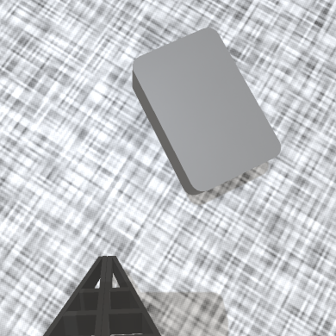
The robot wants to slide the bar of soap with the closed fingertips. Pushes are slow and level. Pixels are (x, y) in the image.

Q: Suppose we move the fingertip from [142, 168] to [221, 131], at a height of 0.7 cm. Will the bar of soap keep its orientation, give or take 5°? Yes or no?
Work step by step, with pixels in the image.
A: In the image, it goes mostly right.
The center of mass is at [200, 113].
The push's line passes below the center of mass.
Pushing right, below the center of mass, turns it counterclockwise.
Answer: No
